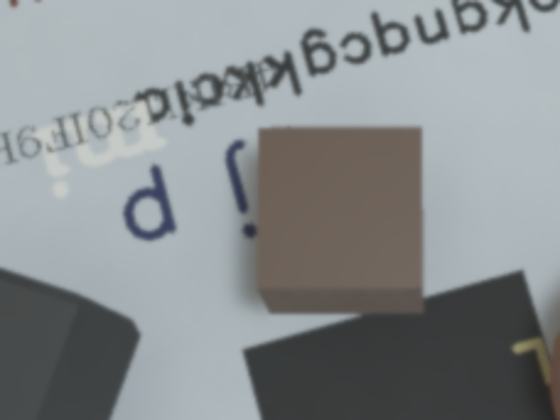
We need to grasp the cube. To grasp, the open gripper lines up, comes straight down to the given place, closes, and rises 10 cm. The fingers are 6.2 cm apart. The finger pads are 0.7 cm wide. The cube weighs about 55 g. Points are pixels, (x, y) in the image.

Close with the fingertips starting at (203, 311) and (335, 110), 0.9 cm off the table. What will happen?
It slips out as the fingers close.
